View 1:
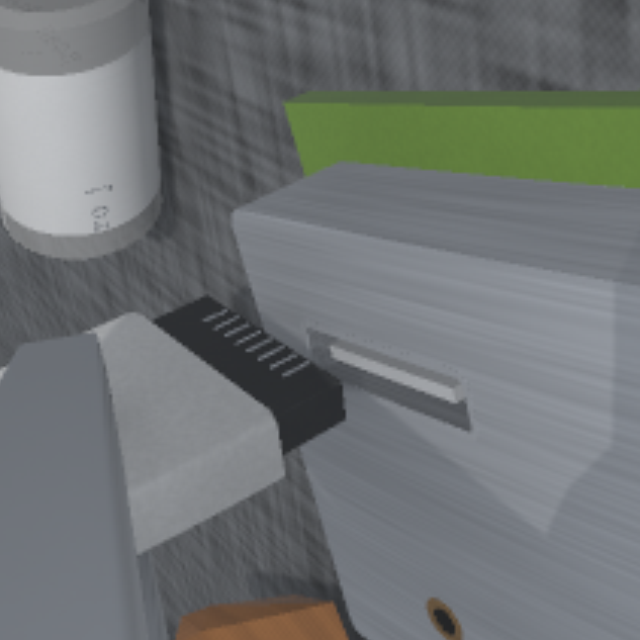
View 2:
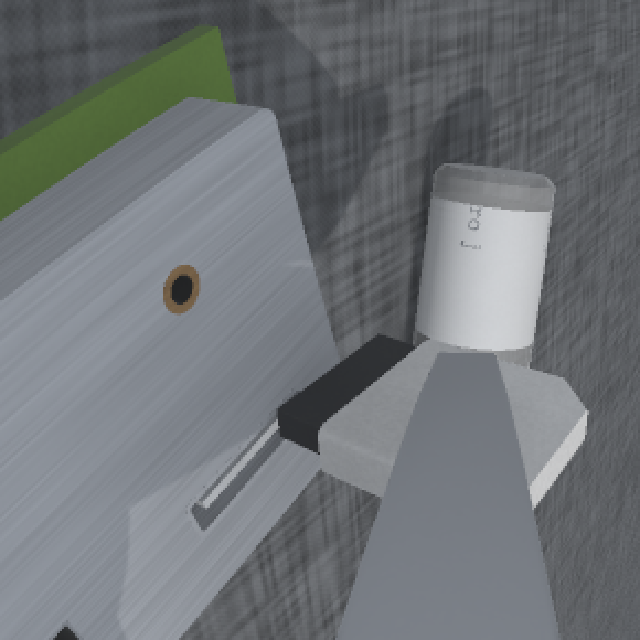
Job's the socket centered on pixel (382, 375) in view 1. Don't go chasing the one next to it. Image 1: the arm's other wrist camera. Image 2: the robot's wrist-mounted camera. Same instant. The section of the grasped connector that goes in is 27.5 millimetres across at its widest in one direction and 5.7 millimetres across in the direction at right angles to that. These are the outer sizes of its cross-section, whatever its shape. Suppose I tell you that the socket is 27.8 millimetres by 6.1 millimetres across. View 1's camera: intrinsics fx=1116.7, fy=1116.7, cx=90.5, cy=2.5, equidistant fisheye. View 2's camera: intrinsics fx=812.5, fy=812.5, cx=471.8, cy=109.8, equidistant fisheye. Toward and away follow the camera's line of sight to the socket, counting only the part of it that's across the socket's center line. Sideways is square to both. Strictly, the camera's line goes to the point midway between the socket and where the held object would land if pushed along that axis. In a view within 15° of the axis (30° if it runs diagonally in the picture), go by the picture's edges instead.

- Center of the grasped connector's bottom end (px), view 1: (272, 353)
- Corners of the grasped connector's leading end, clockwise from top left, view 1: (207, 292), (342, 380), (347, 421), (214, 330)
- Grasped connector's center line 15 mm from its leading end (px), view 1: (164, 407)
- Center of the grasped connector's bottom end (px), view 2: (331, 382)
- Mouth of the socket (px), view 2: (251, 458)
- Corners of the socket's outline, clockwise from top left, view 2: (298, 388), (307, 413), (203, 532), (189, 509)
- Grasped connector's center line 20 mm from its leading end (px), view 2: (435, 421)
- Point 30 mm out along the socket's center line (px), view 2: (420, 528)
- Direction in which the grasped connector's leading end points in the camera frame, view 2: [-0.87, -0.14, 0.47]
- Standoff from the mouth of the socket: 2.4 mm
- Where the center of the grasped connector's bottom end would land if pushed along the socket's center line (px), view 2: (320, 378)
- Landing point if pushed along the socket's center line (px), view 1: (289, 344)
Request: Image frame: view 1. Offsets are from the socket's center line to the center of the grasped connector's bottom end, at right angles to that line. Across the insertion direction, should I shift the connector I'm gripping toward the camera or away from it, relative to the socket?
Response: I should shift it toward the camera.
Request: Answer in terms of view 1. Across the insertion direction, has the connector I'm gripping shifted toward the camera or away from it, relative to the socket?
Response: It has shifted away from the camera.
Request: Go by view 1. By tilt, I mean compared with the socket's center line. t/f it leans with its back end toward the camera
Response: true
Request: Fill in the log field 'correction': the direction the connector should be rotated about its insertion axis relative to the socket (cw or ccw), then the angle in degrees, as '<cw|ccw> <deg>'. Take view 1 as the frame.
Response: ccw 13
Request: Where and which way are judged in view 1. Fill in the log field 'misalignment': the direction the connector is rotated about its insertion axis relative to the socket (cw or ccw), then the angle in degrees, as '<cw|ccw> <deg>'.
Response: cw 13
